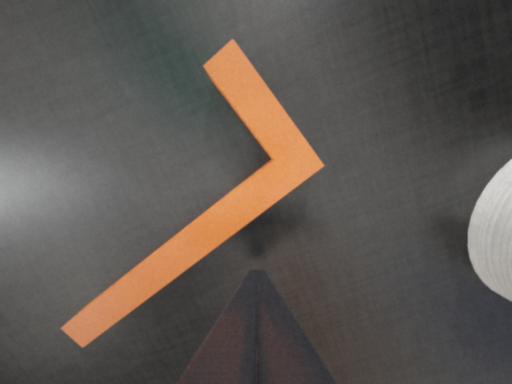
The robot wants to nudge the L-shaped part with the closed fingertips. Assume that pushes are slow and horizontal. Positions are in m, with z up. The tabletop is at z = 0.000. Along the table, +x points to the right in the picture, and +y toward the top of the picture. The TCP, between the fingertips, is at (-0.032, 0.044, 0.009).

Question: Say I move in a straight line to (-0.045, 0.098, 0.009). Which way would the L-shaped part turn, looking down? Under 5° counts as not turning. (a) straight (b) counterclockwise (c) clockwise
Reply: b

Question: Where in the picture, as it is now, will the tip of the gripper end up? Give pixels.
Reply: (231, 174)

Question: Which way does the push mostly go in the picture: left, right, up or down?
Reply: up

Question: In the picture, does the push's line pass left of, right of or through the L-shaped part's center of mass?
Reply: Right of it
